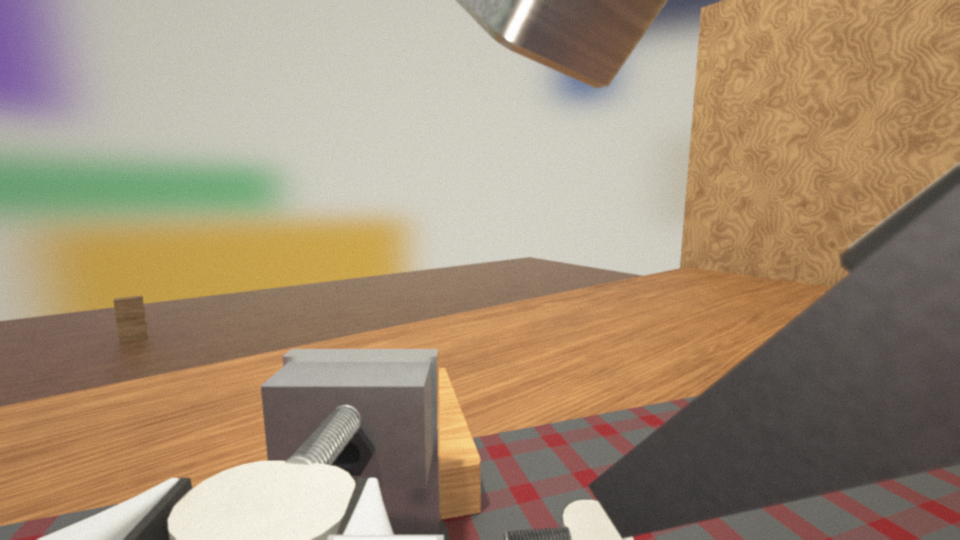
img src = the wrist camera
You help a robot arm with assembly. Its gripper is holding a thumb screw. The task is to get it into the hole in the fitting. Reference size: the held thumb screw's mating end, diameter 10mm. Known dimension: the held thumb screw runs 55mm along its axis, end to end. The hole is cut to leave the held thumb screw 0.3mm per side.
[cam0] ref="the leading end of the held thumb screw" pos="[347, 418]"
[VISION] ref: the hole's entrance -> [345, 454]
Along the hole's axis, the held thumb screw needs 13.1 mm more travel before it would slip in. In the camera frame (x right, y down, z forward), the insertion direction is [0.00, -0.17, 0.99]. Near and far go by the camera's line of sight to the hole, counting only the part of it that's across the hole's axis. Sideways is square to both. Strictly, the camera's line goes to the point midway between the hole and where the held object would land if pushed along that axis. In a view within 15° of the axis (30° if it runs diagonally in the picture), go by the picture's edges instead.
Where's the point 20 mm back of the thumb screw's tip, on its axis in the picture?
[315, 455]

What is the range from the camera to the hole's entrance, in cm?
17.1 cm

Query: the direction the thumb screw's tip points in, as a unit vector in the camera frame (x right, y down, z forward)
[0.12, -0.14, 0.98]

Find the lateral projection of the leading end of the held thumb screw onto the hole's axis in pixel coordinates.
[332, 478]

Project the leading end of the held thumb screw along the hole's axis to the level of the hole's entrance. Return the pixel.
[358, 399]

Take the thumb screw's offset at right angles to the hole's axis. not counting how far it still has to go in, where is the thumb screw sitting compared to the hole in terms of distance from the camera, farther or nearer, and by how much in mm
nearer, 21.5 mm

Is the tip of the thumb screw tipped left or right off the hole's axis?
right
